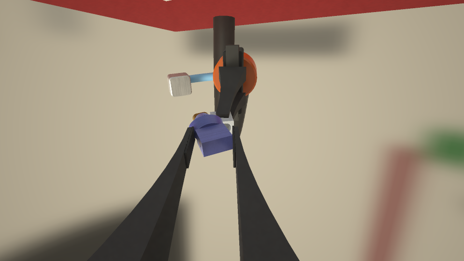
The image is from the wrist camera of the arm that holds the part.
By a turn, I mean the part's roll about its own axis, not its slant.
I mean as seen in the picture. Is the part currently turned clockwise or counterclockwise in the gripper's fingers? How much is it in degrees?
counterclockwise, 3 deg
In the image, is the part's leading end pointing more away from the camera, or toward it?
away
